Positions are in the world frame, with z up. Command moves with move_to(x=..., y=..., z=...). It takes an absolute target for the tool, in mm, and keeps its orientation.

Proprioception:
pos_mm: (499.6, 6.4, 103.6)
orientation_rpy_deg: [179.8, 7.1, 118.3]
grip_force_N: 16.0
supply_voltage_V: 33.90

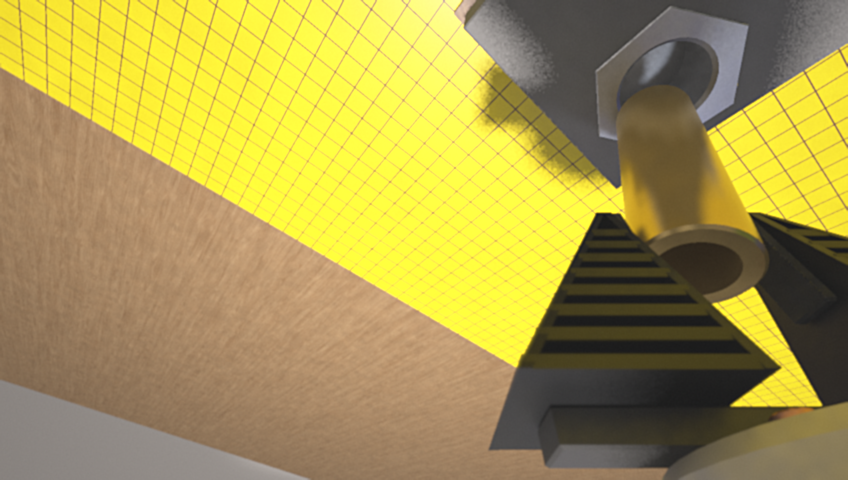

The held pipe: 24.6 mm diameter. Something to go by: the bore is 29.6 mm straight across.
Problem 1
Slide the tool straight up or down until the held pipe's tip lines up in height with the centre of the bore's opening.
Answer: move_to(x=499.6, y=6.4, z=100.9)
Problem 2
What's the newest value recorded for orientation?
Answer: [179.8, 7.1, 118.3]
